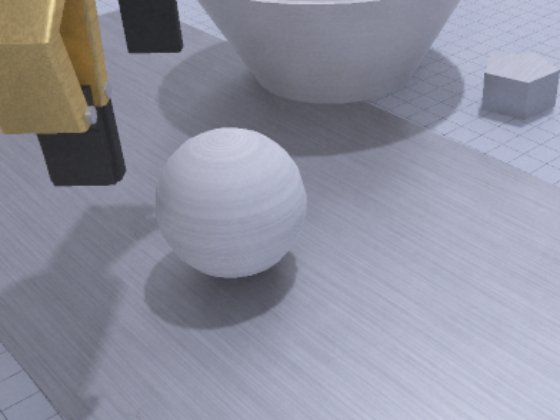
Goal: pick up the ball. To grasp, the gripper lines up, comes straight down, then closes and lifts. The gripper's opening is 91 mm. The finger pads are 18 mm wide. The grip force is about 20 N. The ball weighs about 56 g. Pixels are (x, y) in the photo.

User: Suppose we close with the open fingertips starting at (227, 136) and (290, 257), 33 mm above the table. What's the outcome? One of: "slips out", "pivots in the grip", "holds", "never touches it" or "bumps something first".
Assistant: holds
